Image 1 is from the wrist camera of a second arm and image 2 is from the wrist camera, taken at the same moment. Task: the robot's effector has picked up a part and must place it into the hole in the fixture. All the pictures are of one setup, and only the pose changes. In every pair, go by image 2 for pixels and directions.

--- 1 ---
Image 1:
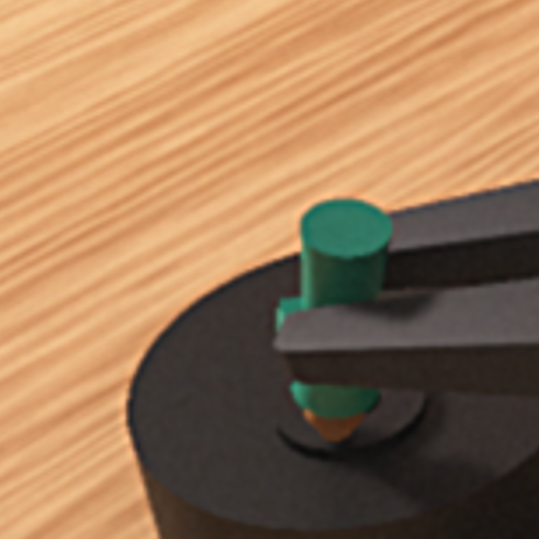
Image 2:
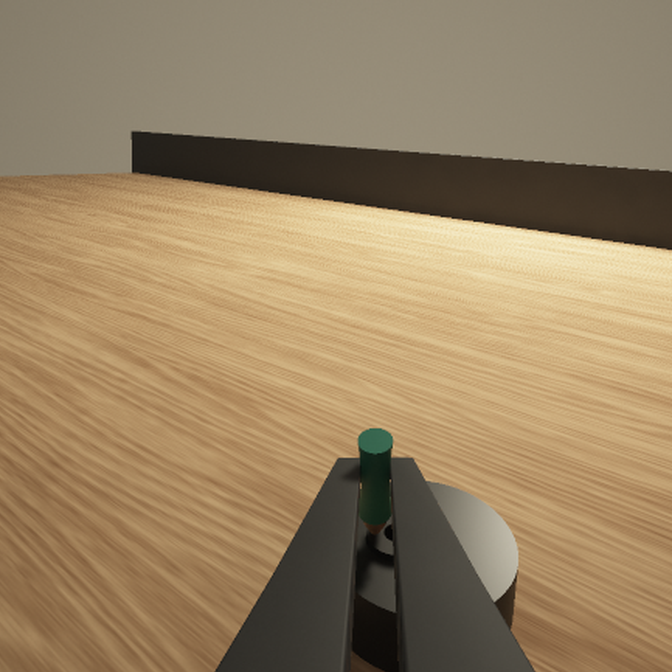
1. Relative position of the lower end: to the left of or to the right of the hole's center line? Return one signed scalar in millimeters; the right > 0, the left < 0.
-6
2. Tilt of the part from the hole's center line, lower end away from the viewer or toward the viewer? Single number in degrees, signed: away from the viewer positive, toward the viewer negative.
12
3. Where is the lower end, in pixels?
(375, 529)
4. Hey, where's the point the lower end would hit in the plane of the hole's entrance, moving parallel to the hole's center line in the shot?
(375, 531)
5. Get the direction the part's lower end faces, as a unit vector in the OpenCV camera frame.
[-0.01, 0.94, 0.33]

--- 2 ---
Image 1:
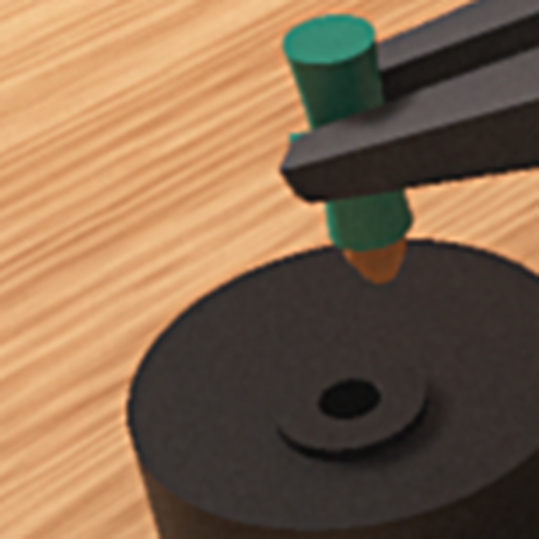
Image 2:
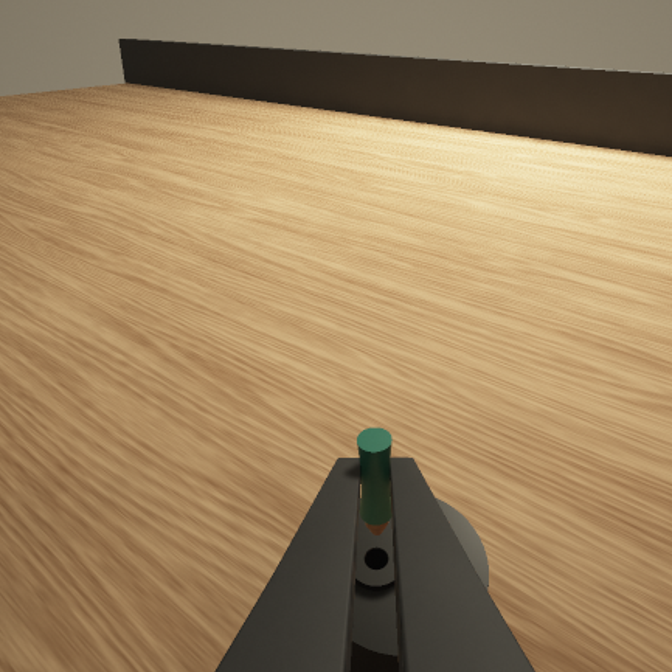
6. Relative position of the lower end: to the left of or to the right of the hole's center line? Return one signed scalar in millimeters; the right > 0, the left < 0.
0
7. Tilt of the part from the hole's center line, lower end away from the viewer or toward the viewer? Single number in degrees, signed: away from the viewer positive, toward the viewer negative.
-2
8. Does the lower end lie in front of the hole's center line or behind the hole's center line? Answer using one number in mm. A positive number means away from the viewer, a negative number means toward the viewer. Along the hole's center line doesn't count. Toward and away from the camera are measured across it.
-7
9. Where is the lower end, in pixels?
(377, 530)
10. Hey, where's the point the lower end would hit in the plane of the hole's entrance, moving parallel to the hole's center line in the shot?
(376, 578)
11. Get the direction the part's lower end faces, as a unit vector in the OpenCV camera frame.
[0.02, 0.95, 0.31]

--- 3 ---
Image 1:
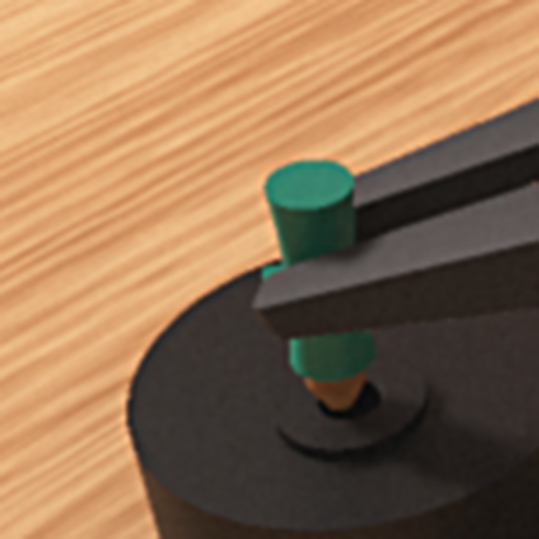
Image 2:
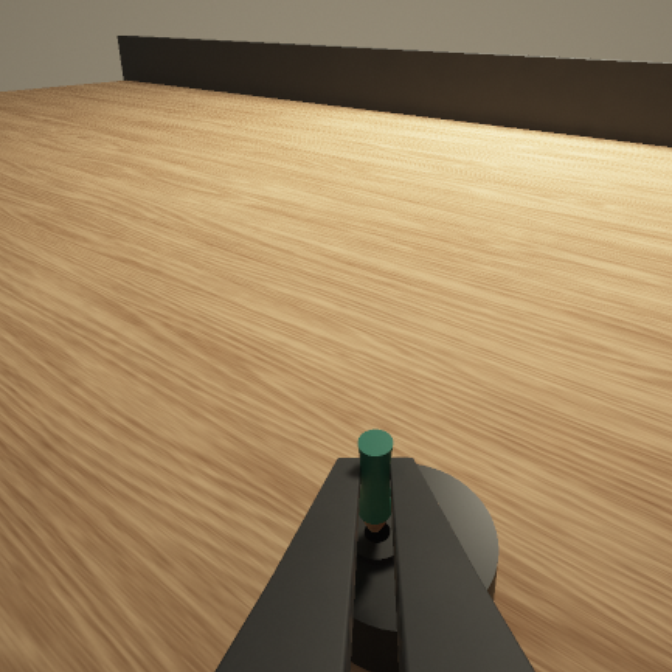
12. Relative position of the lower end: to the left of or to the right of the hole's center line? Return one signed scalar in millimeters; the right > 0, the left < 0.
-1
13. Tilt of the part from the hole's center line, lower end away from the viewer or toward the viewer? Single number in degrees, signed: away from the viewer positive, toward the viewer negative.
2
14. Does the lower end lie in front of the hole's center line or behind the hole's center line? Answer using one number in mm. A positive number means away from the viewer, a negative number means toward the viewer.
1
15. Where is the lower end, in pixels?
(374, 527)
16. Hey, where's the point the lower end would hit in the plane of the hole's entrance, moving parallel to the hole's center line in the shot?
(374, 528)
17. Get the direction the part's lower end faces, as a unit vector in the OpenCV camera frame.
[-0.01, 0.93, 0.37]

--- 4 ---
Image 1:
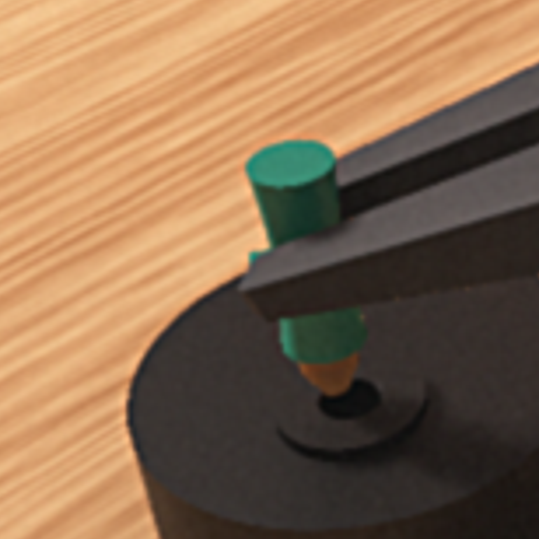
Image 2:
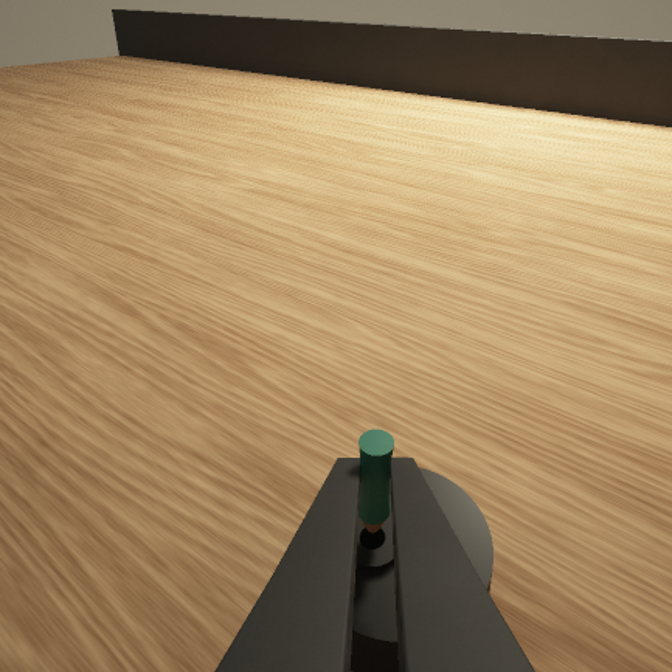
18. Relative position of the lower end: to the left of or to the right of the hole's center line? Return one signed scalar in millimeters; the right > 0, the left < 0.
0
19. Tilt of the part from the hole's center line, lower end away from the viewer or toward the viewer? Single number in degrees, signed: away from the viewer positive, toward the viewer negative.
-1
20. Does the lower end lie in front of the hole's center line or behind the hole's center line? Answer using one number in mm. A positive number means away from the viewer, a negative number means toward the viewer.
2
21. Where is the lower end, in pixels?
(372, 528)
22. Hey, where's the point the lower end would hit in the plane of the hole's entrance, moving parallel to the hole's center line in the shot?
(372, 532)
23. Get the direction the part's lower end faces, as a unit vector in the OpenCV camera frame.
[-0.04, 0.93, 0.37]

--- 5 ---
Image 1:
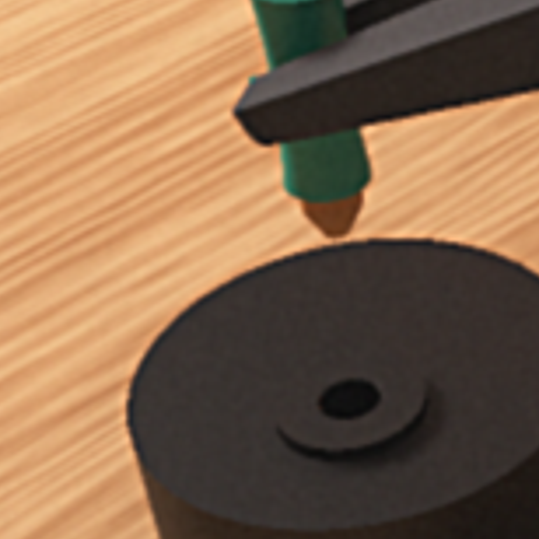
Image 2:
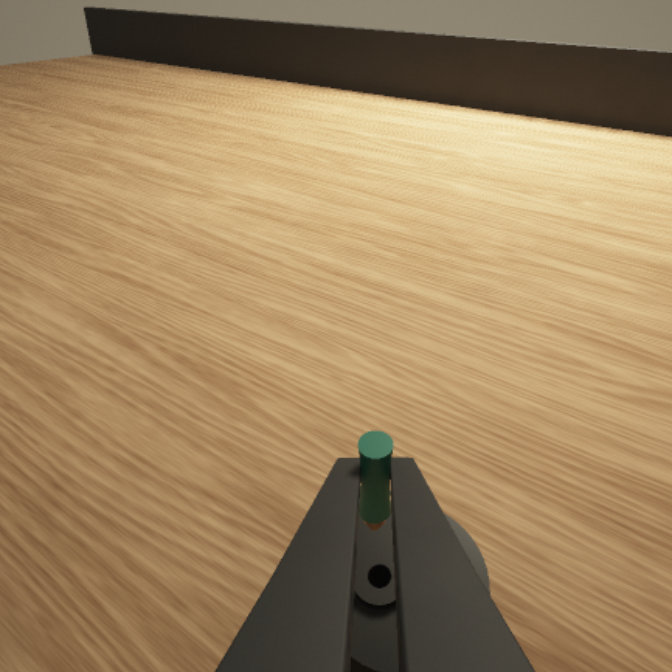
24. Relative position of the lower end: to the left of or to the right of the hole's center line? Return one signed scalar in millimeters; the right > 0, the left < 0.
-2
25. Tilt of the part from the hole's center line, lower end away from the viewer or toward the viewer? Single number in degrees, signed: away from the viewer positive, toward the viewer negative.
1
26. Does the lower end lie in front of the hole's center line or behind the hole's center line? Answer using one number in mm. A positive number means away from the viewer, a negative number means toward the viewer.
-3
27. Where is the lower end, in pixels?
(374, 525)
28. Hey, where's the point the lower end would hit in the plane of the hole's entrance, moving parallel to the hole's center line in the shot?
(374, 585)
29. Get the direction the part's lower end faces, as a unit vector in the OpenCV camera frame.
[-0.02, 0.91, 0.41]
